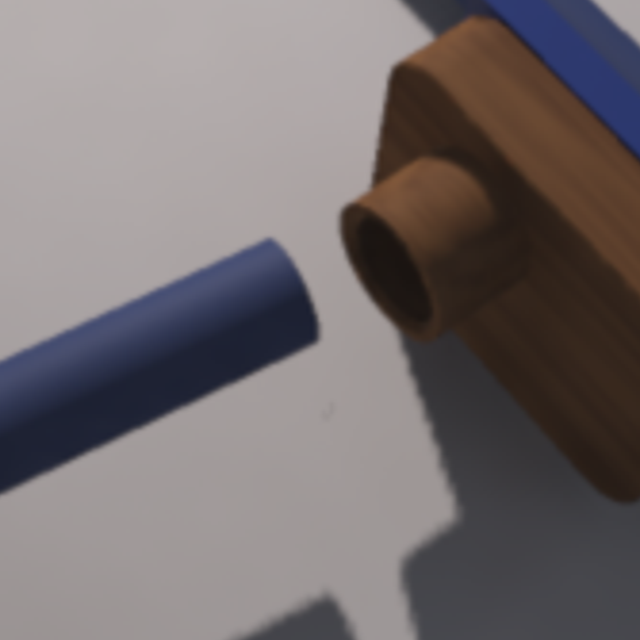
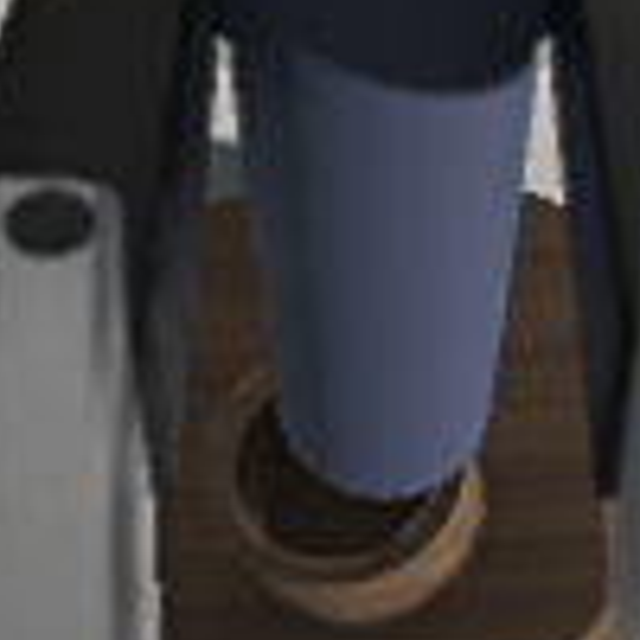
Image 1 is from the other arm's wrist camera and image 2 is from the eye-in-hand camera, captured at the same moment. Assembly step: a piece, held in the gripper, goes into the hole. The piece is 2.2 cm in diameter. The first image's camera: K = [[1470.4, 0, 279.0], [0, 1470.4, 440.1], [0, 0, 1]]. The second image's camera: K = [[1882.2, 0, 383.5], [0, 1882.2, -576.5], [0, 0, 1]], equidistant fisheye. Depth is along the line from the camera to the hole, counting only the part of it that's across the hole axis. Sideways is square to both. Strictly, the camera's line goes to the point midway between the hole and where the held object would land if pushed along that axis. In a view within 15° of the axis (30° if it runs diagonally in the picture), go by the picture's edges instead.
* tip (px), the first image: (291, 291)
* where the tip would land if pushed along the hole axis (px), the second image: (405, 446)
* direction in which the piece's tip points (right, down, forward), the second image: [0.00, 0.75, 0.66]
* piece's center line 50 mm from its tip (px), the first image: (51, 403)
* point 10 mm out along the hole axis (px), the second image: (315, 435)
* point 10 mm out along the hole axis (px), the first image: (347, 301)

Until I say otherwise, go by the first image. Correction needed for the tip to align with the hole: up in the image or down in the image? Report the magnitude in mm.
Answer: down, 7.2 mm

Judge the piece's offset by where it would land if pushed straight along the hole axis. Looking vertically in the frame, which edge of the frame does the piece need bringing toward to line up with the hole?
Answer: The bottom edge
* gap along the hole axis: 16.7 mm

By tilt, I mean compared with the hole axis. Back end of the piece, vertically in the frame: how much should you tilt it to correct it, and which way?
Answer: 8°, down

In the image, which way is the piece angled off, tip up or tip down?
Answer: Tip down
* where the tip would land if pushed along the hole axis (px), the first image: (360, 247)

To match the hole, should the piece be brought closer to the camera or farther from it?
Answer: Closer

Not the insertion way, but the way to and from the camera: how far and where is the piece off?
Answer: 4.5 mm too far from the camera
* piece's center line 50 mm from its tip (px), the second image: (383, 212)
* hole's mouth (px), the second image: (331, 461)
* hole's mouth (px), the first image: (388, 274)

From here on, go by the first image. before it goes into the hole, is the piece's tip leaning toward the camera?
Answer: yes

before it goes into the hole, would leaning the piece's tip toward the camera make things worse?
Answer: yes
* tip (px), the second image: (383, 401)
